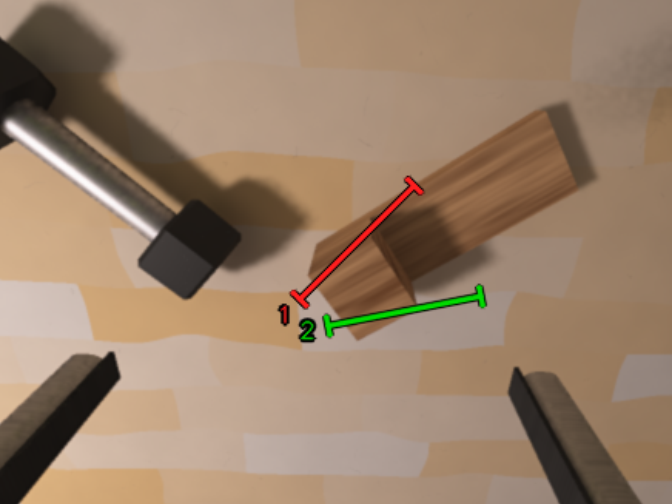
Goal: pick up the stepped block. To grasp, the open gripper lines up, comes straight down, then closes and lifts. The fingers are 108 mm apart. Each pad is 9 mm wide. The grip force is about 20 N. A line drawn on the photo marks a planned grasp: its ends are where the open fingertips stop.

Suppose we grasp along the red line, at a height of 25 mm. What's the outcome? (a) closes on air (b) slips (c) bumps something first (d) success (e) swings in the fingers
d
